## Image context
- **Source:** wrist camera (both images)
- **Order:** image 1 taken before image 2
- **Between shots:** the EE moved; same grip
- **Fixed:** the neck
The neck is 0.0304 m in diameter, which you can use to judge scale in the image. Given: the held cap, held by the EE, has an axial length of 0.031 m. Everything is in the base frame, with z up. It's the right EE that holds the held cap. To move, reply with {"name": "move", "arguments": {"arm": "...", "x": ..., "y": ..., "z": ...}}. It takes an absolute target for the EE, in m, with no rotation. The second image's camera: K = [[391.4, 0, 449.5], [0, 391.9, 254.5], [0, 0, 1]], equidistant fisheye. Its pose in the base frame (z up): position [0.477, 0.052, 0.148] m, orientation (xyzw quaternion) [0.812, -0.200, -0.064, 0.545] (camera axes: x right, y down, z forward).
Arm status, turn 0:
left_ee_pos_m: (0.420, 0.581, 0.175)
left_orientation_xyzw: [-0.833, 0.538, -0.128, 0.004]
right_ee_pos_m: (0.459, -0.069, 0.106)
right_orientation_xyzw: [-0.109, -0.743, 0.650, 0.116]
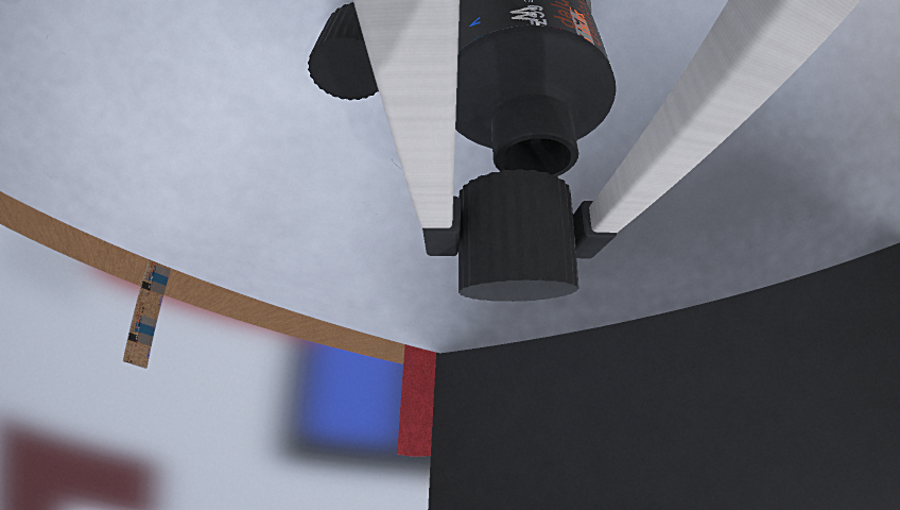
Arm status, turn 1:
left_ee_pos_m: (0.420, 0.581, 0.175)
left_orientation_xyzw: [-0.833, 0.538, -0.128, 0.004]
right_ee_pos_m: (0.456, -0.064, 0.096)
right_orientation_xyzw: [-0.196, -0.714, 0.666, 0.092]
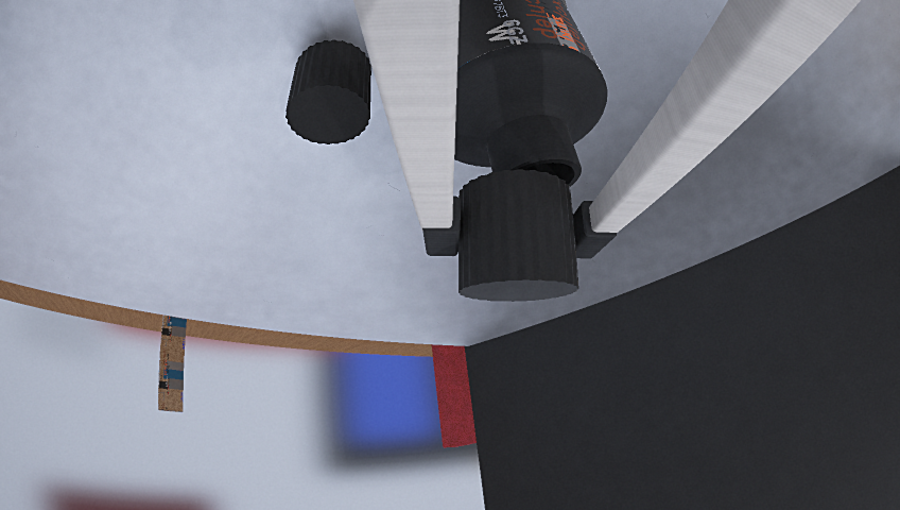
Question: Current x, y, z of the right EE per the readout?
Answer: (0.456, -0.064, 0.096)
